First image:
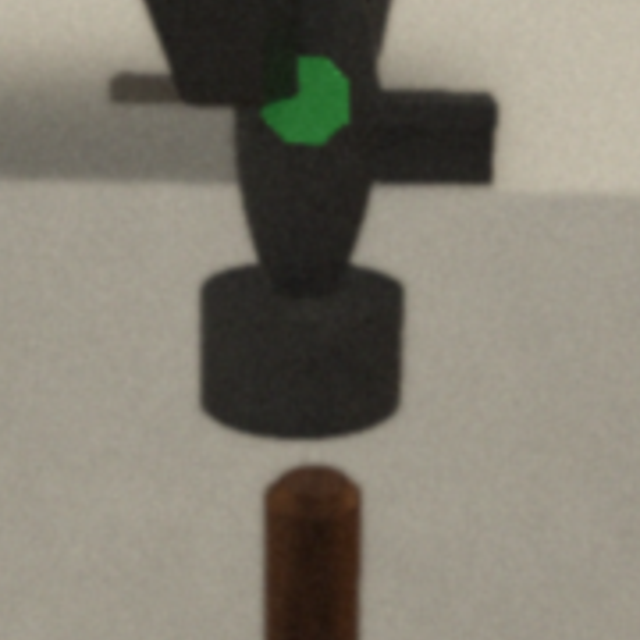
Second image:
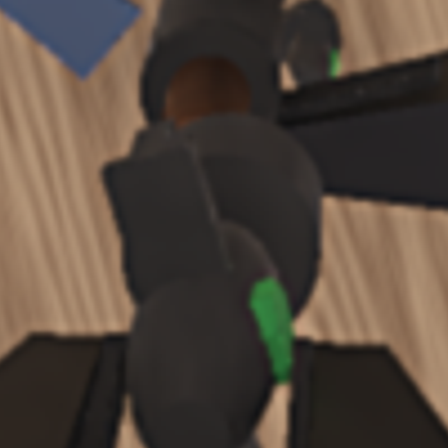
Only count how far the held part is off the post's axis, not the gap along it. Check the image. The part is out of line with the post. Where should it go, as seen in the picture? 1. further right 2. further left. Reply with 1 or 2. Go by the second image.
2
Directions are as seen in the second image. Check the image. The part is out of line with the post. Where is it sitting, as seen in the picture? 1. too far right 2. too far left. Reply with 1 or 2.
1
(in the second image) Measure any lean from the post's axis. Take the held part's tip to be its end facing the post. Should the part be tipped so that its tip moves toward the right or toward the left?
Its tip should move toward the left.
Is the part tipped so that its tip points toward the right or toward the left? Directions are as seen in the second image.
Its tip points toward the right.
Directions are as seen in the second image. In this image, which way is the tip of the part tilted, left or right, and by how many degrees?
Right, 2 degrees
